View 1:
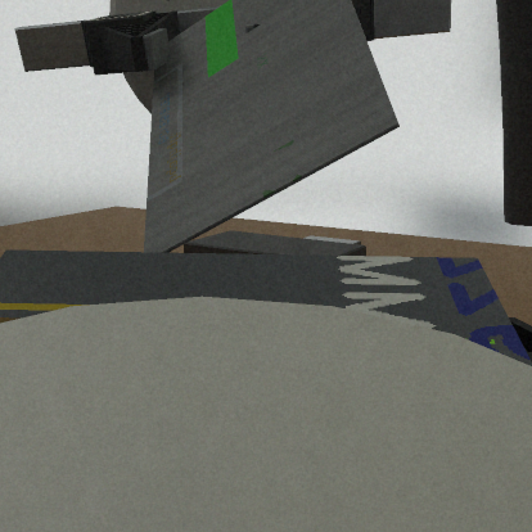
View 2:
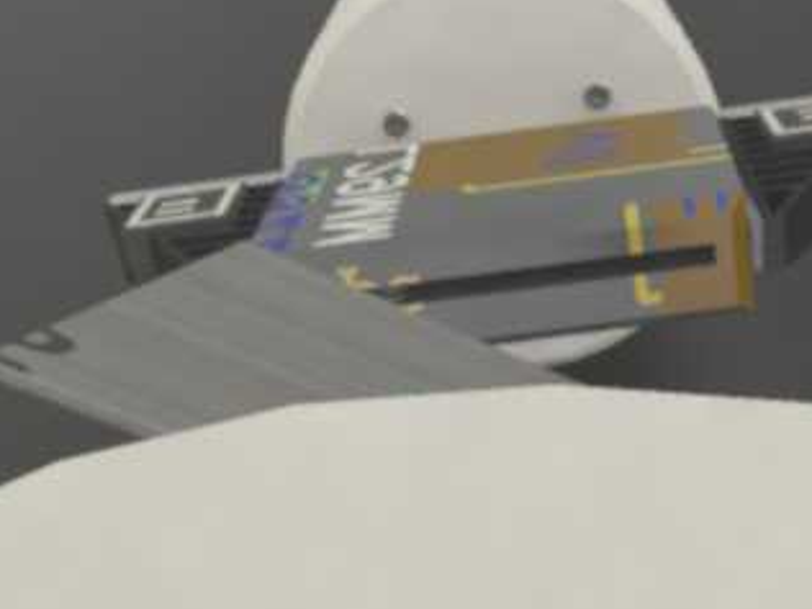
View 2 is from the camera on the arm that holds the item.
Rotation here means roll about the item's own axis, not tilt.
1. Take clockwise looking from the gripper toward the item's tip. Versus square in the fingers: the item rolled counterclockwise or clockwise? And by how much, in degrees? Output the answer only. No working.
clockwise, 25 degrees
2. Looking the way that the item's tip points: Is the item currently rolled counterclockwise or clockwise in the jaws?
clockwise
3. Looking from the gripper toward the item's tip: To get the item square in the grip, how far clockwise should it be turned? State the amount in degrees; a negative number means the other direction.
-25
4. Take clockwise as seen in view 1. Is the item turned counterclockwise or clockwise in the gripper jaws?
counterclockwise
